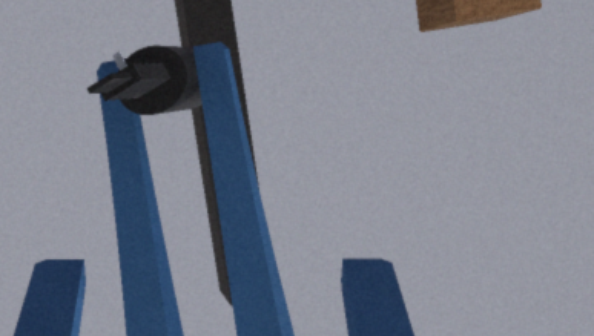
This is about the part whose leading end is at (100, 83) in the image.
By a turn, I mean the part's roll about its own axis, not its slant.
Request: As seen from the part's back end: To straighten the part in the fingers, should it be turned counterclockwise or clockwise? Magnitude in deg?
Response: 20° counterclockwise
